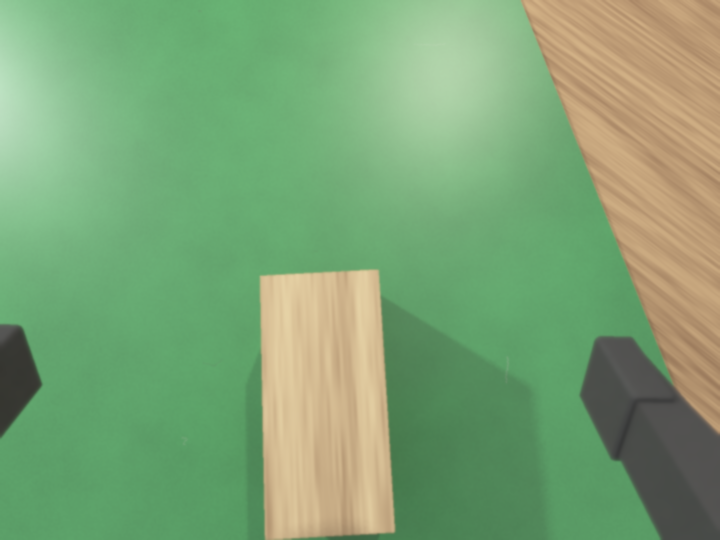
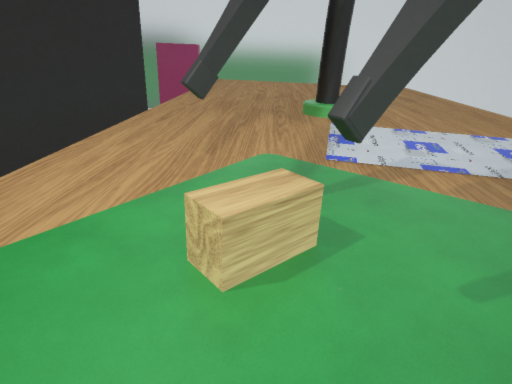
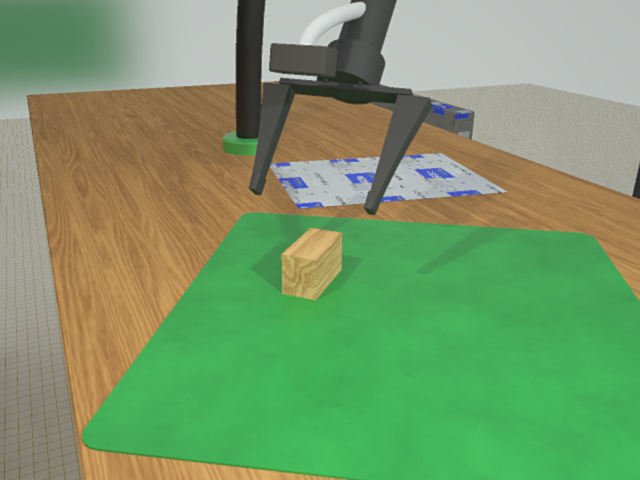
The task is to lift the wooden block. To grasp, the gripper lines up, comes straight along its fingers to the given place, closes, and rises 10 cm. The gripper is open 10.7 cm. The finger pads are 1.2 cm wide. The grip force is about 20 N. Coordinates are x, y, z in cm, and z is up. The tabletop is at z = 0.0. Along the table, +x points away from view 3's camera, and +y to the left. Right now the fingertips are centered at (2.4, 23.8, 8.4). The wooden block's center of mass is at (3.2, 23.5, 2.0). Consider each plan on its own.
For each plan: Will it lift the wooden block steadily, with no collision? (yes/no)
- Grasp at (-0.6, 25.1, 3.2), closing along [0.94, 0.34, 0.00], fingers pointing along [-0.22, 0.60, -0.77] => no
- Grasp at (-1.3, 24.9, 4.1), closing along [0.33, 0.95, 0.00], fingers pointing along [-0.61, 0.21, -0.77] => no
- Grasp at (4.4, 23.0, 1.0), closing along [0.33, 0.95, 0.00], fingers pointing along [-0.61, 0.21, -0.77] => yes
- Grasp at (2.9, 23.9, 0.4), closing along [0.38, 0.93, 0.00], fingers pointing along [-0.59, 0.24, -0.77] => no
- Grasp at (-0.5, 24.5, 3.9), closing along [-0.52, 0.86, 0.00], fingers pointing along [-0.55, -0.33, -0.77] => no
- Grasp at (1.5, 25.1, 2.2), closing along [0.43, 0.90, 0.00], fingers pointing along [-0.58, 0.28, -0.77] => yes
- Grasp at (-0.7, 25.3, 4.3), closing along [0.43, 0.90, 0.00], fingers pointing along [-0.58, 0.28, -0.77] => no
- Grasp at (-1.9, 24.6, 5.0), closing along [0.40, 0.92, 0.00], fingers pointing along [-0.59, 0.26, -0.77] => no
